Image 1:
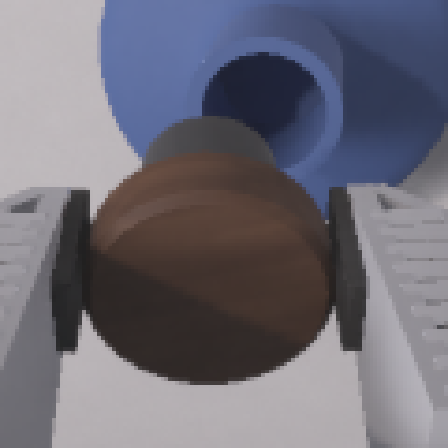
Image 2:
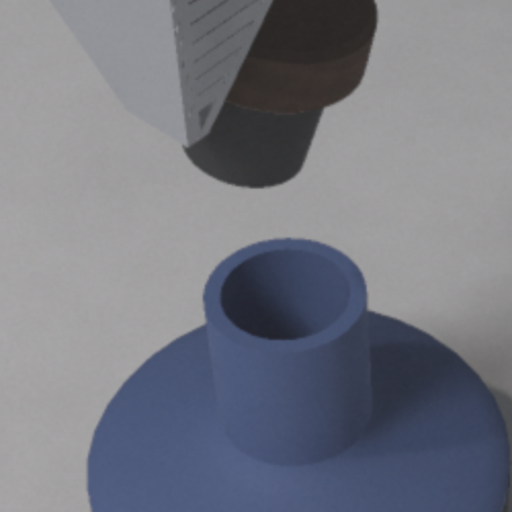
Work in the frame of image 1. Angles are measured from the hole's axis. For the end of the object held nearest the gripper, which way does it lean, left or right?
right
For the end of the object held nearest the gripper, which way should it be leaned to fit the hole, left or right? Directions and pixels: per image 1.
left
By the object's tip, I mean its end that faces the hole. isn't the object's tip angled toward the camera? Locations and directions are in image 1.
yes
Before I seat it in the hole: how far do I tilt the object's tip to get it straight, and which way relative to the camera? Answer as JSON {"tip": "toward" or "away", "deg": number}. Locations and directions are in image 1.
{"tip": "away", "deg": 9}
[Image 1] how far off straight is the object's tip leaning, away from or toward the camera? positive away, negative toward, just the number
-9°
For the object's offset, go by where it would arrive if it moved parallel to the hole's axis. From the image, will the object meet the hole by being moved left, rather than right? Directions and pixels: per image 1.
No
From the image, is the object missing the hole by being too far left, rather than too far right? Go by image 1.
Yes
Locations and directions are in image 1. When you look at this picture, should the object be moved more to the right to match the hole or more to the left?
right
